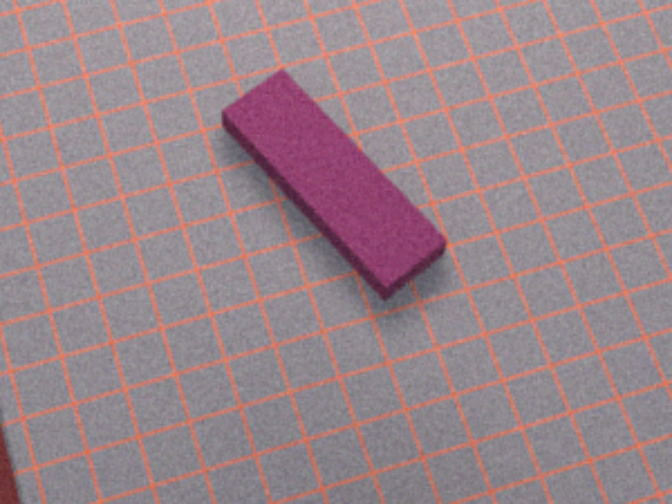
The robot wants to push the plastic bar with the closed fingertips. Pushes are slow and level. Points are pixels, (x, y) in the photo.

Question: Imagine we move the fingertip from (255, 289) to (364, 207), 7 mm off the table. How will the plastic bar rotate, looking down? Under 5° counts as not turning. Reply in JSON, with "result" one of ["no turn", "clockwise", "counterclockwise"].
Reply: {"result": "counterclockwise"}
